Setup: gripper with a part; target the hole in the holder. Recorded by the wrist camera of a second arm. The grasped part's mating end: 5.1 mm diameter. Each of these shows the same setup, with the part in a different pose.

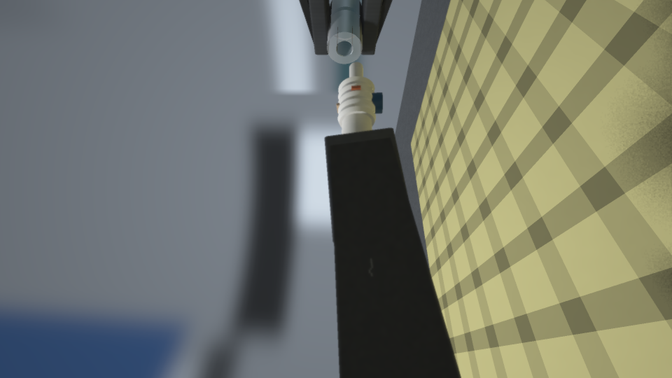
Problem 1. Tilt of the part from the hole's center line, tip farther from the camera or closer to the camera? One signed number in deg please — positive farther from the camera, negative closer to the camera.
-2

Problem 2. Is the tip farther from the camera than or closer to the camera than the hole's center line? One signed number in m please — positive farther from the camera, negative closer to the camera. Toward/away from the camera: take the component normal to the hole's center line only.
+0.0043

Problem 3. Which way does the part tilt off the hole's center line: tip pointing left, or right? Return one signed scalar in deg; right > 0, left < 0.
-1

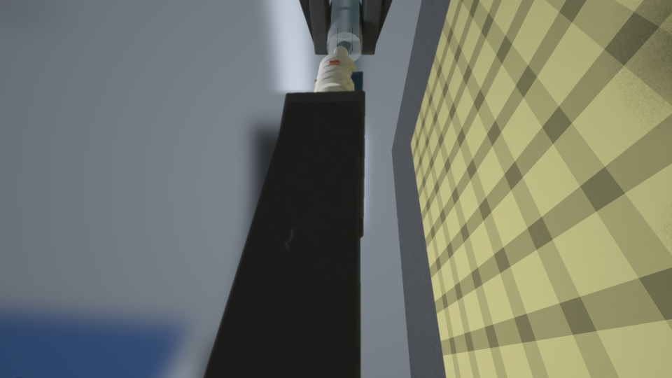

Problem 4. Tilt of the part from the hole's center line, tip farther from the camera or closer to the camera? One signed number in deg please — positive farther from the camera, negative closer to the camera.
+6

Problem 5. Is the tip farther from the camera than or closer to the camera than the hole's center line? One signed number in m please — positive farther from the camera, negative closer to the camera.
+0.0001

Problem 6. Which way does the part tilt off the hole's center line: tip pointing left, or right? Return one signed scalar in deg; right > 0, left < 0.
+4

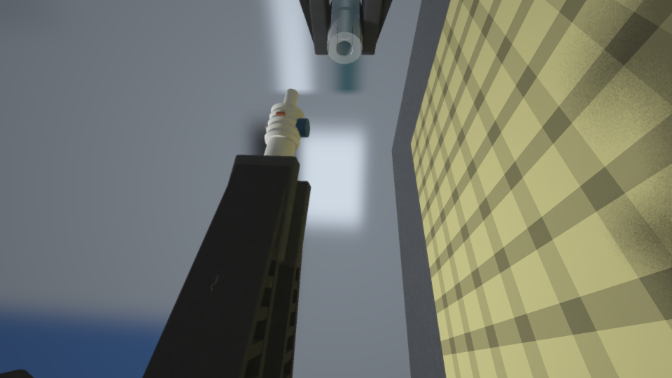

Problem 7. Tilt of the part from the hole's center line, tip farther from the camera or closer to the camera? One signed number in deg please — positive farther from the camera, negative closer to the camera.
-1

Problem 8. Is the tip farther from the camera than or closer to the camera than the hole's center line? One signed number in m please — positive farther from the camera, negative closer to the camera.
+0.0165

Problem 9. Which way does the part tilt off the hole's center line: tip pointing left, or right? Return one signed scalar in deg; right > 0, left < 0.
+3

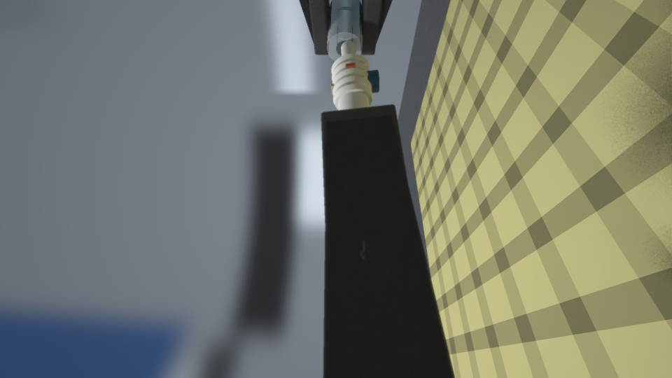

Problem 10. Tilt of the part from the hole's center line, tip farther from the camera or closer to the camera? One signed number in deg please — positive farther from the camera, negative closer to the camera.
-2

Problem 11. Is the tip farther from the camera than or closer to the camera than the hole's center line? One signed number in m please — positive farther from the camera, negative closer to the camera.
-0.0016

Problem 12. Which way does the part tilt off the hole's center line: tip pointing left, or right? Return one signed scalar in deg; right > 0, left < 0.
-5

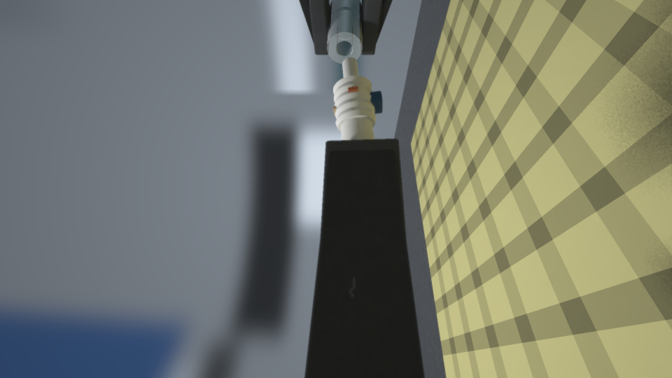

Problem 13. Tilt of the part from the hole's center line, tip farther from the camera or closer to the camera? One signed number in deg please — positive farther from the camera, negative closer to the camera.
-7

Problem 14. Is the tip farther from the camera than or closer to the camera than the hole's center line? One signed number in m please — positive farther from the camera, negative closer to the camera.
-0.0014

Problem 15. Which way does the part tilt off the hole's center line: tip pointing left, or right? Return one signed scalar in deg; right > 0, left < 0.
-6

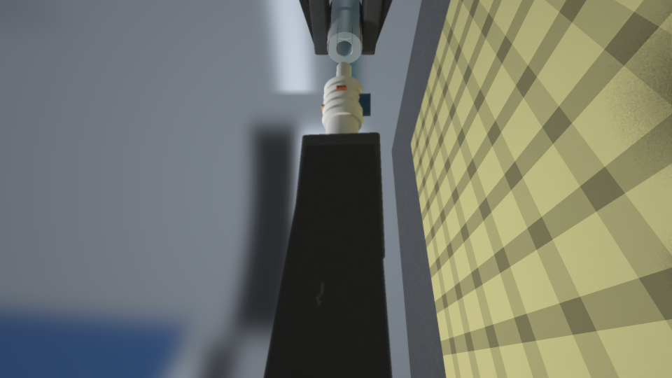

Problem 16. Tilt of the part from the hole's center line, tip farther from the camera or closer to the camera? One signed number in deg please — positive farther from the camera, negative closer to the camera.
0

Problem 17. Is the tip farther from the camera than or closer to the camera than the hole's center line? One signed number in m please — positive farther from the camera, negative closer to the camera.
0.0000

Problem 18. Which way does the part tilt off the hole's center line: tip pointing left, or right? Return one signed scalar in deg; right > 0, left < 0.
0

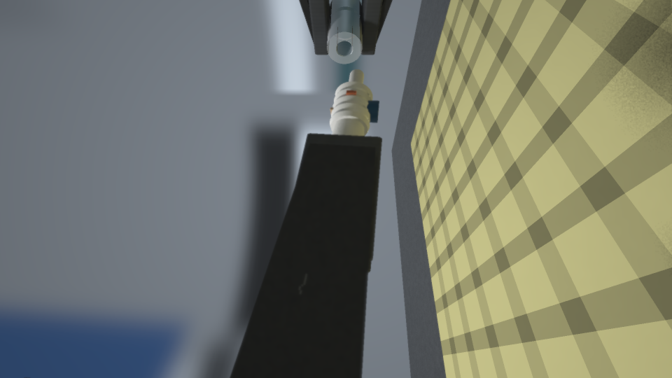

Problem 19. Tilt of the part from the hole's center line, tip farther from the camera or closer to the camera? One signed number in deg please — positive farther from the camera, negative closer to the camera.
+3

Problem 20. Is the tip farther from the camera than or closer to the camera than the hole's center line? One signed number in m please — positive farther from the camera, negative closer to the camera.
+0.0031

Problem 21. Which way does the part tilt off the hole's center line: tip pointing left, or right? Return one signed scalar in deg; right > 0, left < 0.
+6
